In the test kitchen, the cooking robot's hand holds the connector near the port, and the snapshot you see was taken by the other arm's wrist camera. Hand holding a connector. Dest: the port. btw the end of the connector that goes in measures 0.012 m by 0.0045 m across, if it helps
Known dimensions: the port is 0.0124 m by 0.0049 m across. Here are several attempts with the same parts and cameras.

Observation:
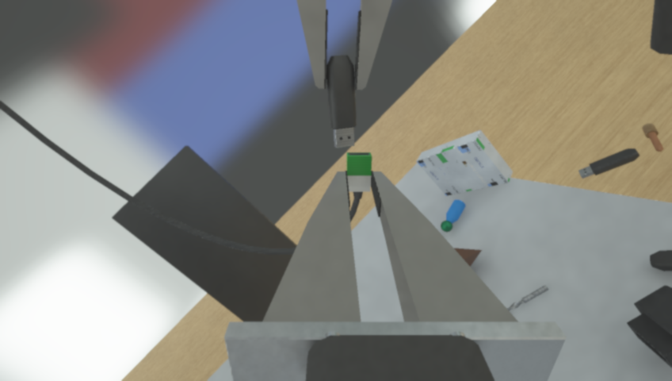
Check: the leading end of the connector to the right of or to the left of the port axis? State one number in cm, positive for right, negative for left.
-0.93

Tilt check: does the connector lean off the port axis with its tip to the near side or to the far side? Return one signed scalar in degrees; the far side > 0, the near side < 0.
-4

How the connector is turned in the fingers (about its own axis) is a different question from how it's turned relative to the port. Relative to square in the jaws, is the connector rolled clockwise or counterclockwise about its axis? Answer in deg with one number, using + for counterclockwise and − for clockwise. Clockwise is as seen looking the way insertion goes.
15

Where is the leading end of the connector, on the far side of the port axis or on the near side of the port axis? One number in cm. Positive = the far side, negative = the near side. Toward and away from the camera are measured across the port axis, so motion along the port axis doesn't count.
0.36
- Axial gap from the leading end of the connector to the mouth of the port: 0.37 cm

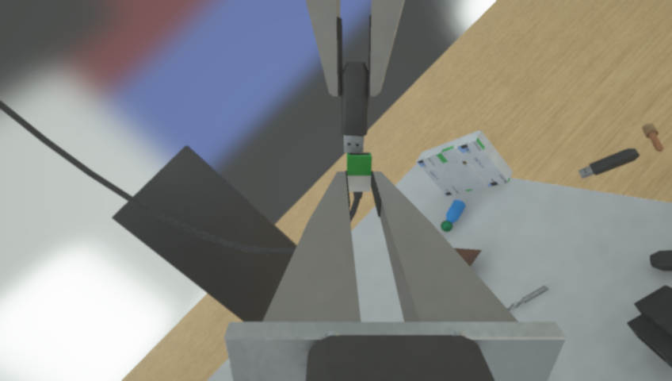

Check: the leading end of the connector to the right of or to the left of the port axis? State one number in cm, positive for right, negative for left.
-0.35

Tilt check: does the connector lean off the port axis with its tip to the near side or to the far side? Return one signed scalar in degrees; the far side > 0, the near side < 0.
4

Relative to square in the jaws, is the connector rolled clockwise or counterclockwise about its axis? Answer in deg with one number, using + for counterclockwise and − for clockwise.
0

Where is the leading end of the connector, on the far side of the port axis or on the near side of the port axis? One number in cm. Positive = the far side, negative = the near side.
0.29
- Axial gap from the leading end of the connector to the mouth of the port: 0.03 cm

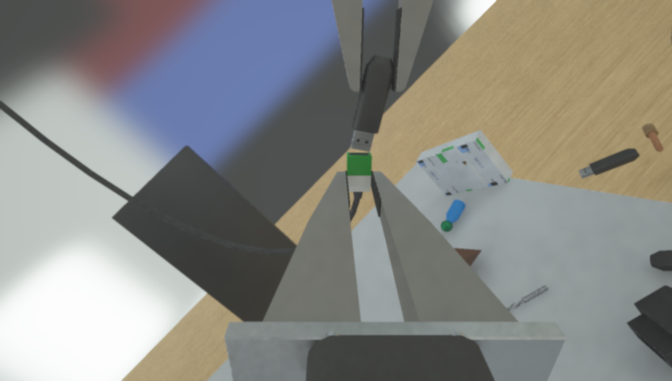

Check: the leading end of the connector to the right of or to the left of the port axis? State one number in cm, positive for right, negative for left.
0.03

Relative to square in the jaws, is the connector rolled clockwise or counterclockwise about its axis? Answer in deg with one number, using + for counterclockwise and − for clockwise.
0

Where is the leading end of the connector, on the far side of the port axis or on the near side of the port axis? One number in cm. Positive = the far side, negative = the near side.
-0.38
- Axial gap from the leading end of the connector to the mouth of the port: 0.43 cm
